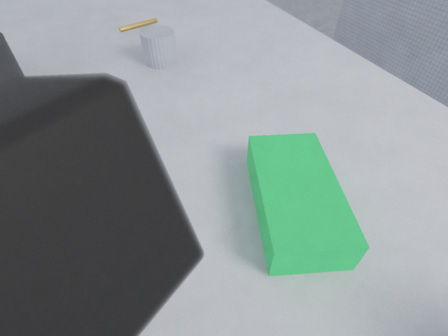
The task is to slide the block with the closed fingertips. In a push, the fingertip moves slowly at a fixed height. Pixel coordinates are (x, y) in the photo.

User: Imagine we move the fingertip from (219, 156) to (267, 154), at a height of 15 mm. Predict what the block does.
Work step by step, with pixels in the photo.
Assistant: In the photo, it goes mostly right.
The center of mass is at (295, 195). Projected to the push's height, it's at (296, 190).
The push's line passes above the center of mass.
Pushing right, above the center of mass, turns it clockwise.
Answer: It slides, and turns clockwise by about 25° (seen from above).
